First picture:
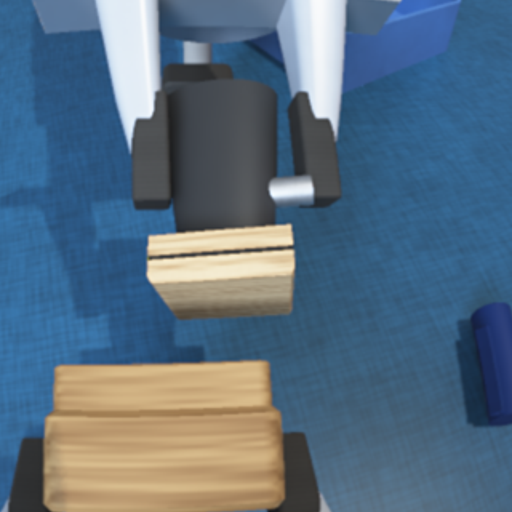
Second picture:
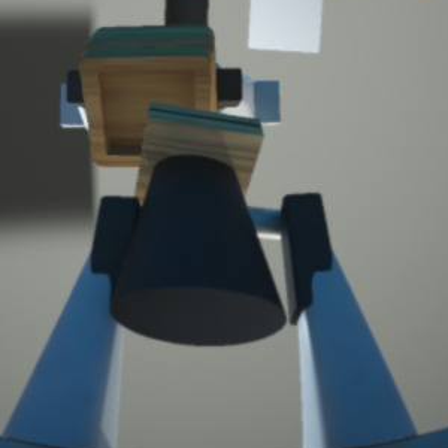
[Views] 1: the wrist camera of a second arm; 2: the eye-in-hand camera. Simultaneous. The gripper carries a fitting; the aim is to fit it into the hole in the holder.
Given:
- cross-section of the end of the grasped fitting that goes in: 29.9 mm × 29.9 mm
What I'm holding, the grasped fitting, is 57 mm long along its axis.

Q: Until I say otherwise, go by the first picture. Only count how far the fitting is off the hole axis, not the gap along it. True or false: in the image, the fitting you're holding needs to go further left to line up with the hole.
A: True
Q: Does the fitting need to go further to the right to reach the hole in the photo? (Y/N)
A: N
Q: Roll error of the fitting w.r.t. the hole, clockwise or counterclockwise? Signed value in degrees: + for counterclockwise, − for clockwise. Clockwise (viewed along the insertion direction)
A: -13
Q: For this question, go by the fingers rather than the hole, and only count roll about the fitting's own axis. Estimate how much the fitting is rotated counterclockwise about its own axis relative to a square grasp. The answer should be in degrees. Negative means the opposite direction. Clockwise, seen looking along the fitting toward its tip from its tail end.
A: -13
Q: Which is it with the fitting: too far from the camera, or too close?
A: Too close to the camera, 1.7 mm.
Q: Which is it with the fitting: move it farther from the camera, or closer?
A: Move it farther from the camera, 1.7 mm.
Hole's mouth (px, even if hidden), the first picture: (162, 380)
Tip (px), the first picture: (227, 300)
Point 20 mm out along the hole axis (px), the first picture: (160, 294)
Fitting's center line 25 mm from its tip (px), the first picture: (224, 203)
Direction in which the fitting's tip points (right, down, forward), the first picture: [-0.03, 0.92, -0.39]
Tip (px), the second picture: (194, 153)
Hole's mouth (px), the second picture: (147, 116)
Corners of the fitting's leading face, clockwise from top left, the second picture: (153, 101), (255, 118), (231, 197), (138, 184)
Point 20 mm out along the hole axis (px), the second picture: (139, 150)
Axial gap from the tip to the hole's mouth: 17.2 mm
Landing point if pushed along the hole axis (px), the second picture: (196, 123)
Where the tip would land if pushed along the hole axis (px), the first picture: (232, 375)
